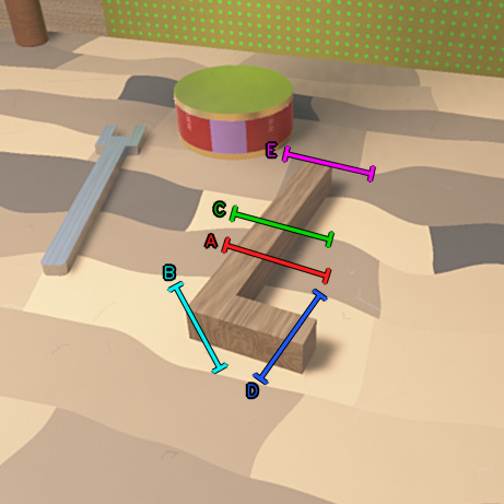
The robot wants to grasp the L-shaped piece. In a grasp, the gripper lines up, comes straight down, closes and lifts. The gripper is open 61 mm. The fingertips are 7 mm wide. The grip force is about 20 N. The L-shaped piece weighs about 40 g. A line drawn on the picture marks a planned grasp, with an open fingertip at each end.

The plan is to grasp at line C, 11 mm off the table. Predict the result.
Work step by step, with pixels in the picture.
Open fingertips: (233, 213) and (329, 239)
Way in: clear.
The fingers overlap it by 9 mm from their tips.
Width at the pads: 16 mm
Once gripped, the pads press on it head-on.
Weight: about 40 g
Center of mass: (270, 257), 28 mm horizontally from the middle of where it's gripped
The pads can hold that.
Answer: It's held firmly, and lifts cleanly.
